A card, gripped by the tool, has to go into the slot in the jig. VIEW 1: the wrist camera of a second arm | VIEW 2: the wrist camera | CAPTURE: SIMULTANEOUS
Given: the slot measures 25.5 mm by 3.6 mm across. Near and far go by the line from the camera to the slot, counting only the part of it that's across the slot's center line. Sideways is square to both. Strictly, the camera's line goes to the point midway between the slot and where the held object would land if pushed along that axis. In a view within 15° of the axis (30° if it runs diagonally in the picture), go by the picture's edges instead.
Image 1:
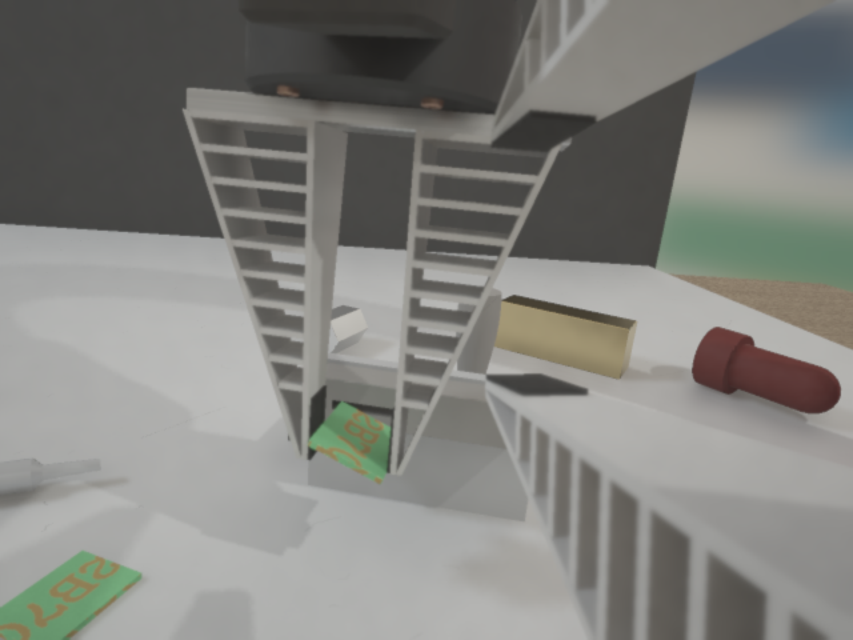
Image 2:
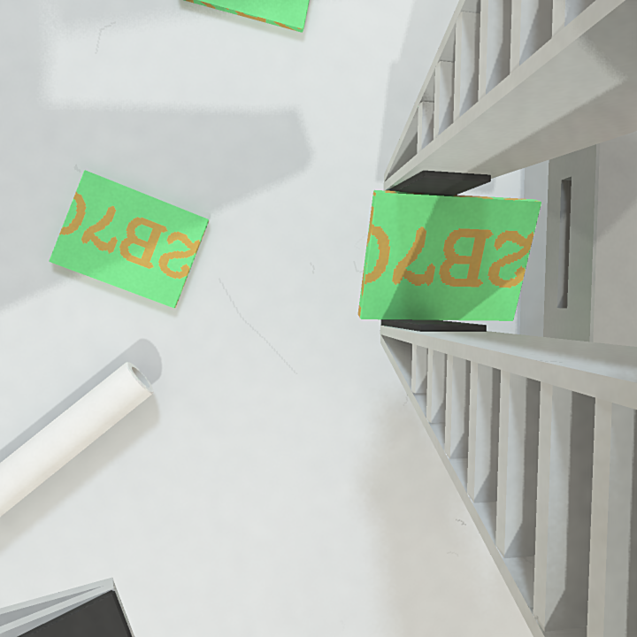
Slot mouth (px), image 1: [366, 409]
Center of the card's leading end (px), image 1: [371, 420]
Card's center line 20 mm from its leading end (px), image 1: [356, 444]
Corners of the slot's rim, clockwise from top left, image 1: [332, 399], [402, 410], [401, 419], [331, 408]
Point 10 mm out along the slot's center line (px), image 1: [359, 422]
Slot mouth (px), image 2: [564, 243]
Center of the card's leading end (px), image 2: [524, 262]
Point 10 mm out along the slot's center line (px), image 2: [516, 241]
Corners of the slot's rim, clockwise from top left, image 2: [561, 179], [571, 176], [567, 308], [557, 308]
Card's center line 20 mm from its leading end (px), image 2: [428, 258]
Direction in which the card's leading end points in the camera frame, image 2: [0.98, 0.01, 0.21]
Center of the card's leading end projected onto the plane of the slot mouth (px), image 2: [565, 263]
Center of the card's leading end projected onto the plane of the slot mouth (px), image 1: [377, 409]
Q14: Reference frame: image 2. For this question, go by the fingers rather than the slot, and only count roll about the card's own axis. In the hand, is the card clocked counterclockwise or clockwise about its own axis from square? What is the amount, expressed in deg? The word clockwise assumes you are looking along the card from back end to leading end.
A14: 20.9° clockwise
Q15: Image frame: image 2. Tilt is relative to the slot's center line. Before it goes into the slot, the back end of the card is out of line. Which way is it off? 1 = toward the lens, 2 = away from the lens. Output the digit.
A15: 1
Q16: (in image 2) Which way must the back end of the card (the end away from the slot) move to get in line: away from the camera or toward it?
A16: Away from the camera
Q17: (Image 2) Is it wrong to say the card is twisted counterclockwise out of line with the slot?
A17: Yes
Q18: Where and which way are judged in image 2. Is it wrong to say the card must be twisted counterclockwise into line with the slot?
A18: No
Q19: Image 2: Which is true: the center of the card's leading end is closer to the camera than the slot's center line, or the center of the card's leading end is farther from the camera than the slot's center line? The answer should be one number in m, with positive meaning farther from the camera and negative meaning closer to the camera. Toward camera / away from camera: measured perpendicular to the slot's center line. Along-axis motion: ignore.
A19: -0.0009
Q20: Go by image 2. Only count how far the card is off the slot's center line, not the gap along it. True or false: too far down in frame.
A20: True
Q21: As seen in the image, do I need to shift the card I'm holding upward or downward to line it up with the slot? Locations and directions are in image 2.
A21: upward
